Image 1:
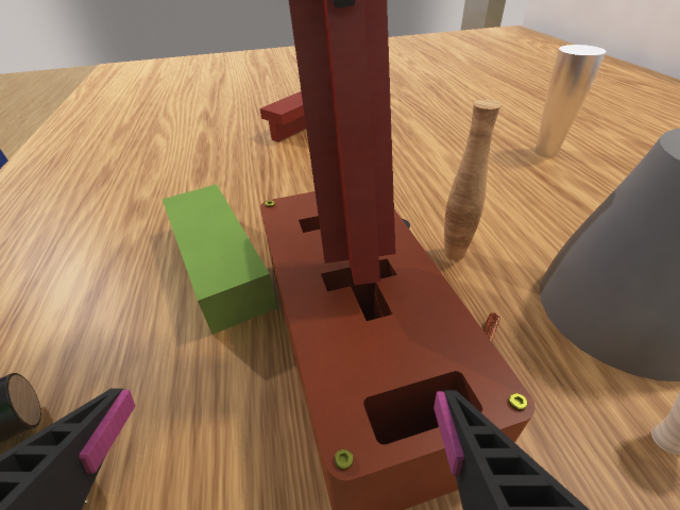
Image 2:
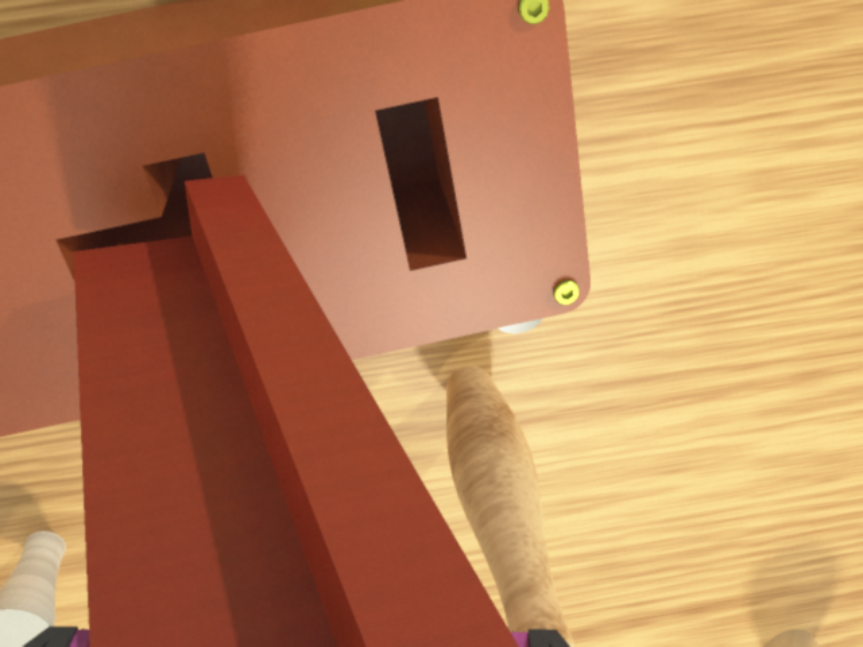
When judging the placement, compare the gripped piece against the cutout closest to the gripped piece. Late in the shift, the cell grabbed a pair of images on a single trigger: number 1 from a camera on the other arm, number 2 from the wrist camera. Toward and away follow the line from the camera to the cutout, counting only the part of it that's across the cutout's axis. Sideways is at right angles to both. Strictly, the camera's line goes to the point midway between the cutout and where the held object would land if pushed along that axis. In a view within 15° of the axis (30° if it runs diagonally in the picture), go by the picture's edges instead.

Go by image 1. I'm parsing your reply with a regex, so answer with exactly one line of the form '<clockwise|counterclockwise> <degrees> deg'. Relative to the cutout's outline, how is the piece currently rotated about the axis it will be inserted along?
clockwise 11 deg

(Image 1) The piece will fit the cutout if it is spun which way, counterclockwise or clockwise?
counterclockwise

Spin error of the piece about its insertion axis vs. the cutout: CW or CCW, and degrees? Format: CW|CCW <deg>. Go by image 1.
CW 11

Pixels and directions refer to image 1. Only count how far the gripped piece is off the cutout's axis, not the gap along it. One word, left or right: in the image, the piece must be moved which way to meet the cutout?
right

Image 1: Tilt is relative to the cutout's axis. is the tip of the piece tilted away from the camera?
no

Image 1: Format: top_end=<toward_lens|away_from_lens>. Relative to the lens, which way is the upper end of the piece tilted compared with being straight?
top_end=away_from_lens

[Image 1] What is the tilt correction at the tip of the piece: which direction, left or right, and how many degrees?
Left, 4°

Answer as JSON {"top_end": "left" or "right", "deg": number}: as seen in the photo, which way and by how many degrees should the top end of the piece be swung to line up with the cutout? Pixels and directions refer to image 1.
{"top_end": "right", "deg": 4}

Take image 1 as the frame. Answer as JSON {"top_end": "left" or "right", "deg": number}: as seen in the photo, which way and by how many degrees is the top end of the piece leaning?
{"top_end": "left", "deg": 4}

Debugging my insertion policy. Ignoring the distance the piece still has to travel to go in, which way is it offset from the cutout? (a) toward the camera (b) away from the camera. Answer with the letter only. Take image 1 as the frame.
b

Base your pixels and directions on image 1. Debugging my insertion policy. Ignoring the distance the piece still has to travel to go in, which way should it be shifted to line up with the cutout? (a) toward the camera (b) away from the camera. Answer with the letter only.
a

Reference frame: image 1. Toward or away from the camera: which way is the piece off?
Away from the camera
